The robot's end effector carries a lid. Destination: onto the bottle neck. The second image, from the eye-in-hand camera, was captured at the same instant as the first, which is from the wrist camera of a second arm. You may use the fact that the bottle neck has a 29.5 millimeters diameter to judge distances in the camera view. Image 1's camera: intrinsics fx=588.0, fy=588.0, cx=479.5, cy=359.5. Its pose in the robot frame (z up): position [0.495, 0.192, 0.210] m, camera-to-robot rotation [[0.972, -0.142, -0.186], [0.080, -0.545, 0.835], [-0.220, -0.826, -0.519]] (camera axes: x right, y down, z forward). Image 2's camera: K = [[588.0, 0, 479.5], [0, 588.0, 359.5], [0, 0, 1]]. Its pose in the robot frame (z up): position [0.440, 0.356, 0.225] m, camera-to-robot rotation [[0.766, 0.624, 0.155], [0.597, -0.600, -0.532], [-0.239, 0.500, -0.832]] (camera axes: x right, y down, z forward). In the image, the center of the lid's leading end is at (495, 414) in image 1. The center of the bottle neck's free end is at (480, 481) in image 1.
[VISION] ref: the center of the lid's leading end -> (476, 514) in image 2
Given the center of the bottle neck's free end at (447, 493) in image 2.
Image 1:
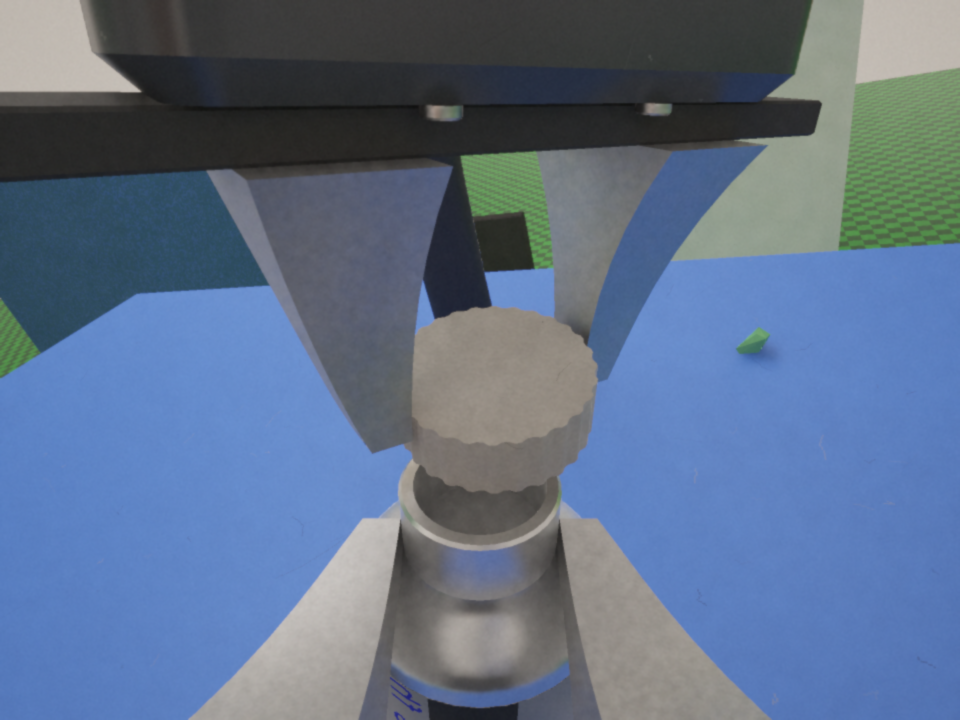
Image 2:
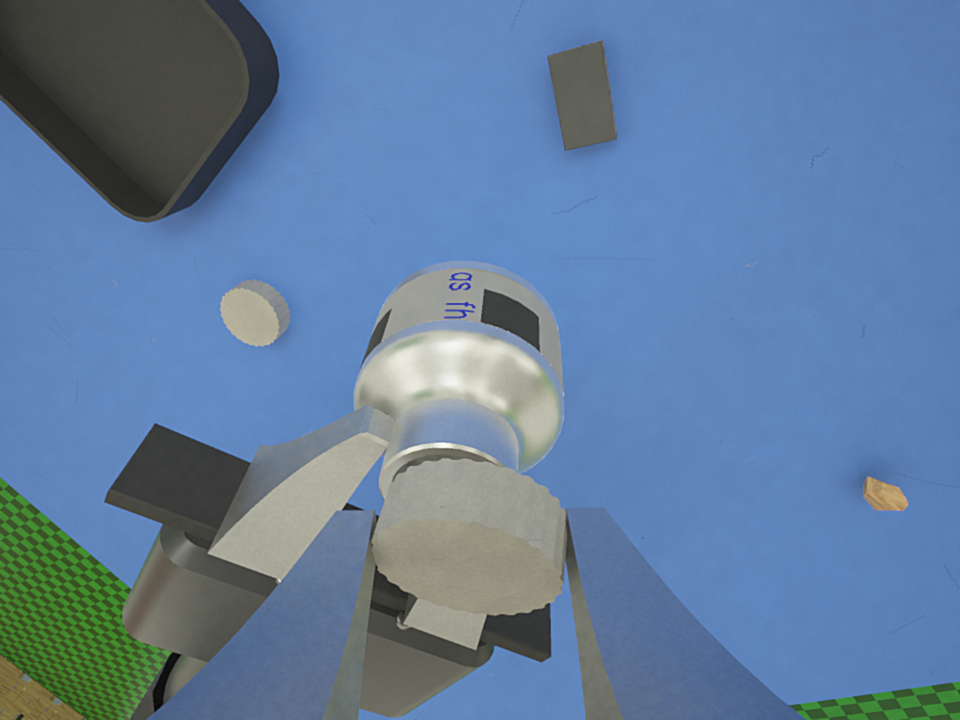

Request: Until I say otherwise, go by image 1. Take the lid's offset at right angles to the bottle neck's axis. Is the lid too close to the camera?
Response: No.

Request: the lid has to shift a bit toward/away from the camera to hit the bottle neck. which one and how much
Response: toward, 8 mm

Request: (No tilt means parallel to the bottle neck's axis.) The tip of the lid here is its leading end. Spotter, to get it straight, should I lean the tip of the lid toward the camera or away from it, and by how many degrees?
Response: Toward the camera, 8°

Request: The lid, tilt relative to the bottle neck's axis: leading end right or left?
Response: Right

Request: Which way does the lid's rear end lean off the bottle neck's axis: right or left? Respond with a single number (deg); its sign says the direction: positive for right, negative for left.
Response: -2

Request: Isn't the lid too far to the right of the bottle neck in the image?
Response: Yes

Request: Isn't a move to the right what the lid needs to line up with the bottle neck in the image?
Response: No
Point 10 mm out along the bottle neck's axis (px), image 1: (480, 439)
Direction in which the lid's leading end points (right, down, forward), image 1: [0.04, 0.75, 0.66]
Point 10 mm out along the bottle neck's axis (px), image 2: (442, 533)
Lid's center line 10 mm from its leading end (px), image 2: (466, 562)
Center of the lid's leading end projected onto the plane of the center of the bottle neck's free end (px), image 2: (479, 478)
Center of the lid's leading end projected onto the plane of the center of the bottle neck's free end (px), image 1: (494, 451)

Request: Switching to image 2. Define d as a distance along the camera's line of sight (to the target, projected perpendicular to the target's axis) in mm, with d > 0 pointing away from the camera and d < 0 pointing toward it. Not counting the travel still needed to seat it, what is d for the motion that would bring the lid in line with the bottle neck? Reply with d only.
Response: 6

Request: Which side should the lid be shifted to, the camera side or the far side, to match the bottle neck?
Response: The far side, 6 mm.
